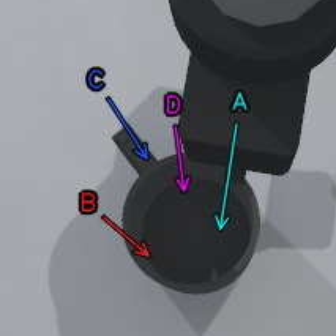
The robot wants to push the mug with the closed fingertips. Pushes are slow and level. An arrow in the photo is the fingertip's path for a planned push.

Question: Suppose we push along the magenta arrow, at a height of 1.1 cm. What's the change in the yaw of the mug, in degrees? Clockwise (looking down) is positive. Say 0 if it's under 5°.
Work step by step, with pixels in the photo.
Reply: The push goes from (175, 126) to (184, 190).
In the photo, it goes mostly down.
The center of mass is at (187, 219). Projected to the push's height, it's at (189, 223).
The push's line passes through the center of mass.
Pushing down, through the center of mass, slides it with almost no turn.
Answer: 0
